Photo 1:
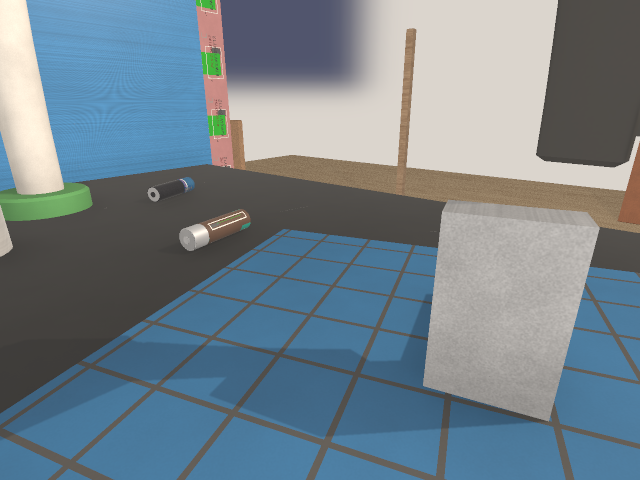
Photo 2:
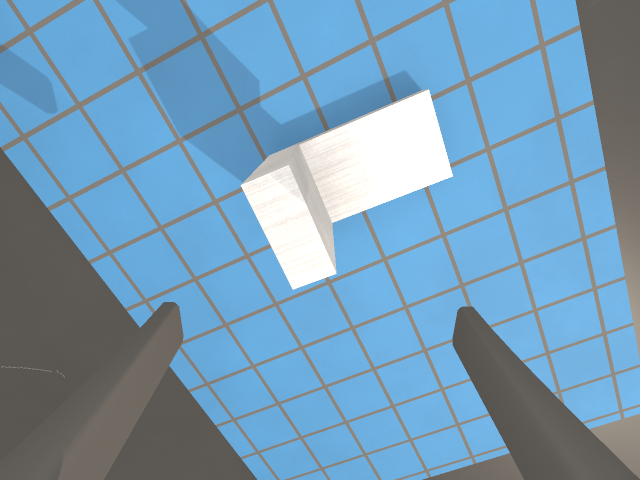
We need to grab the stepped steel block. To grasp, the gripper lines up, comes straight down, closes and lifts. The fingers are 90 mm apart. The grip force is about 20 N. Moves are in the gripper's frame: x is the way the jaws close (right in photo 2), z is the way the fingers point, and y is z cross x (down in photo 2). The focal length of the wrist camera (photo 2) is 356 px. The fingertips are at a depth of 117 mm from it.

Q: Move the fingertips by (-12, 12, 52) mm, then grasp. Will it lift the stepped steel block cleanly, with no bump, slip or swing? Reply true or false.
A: false
